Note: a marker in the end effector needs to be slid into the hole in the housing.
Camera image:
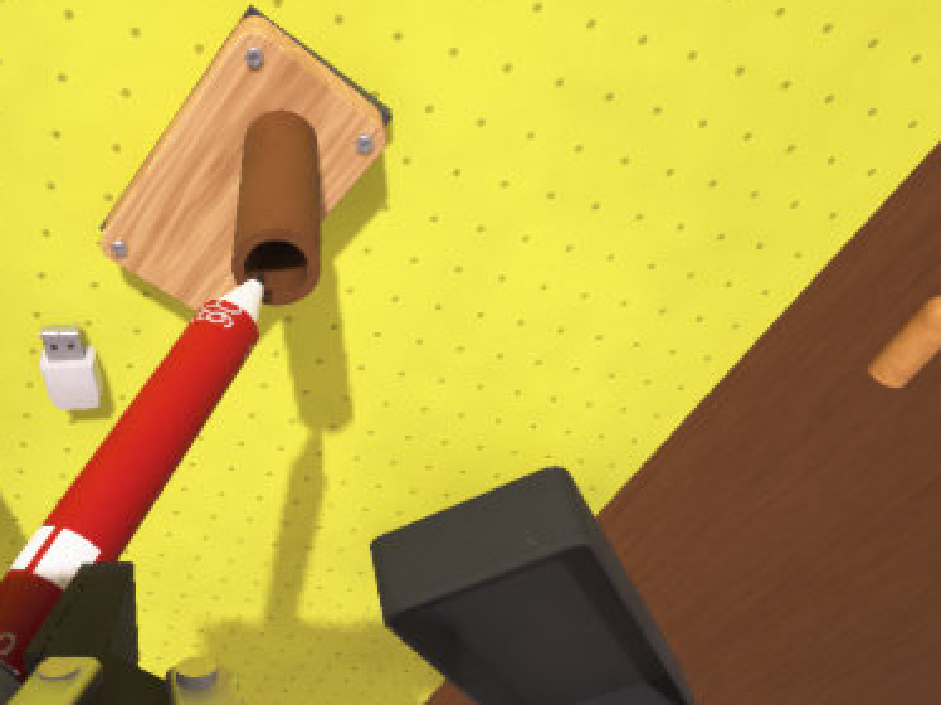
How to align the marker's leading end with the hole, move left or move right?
right

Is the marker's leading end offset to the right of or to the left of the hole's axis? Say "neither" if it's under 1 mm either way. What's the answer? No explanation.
left

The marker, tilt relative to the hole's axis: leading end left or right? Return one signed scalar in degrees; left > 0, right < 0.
-21.4

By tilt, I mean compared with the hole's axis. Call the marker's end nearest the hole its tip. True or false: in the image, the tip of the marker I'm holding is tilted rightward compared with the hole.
True

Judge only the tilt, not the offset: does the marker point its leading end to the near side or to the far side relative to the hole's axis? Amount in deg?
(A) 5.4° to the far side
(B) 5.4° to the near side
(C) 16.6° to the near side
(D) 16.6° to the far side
B

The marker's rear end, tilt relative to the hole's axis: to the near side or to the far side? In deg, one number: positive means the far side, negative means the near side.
5.4

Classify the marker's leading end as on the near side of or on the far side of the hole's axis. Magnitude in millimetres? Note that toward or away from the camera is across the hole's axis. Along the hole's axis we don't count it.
near side, 0.2 mm
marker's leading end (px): (263, 275)
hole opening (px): (276, 268)
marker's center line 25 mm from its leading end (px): (212, 349)
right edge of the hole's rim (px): (308, 270)
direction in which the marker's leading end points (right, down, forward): [0.37, -0.71, 0.60]
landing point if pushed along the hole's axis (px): (263, 266)
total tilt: 22.0°
